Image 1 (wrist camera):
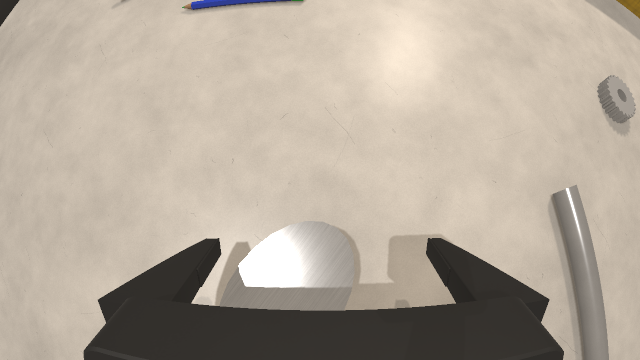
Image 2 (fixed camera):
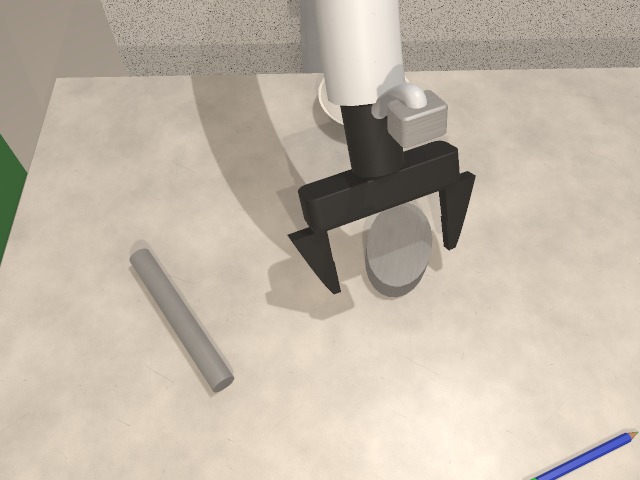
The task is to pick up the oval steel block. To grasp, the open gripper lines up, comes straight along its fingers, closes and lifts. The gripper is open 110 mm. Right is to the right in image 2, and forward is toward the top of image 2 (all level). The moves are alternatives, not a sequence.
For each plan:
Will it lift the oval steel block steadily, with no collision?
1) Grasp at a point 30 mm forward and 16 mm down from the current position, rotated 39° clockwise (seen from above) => Yes.
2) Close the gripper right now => No.
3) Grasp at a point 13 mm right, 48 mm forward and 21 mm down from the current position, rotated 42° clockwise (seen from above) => Yes.
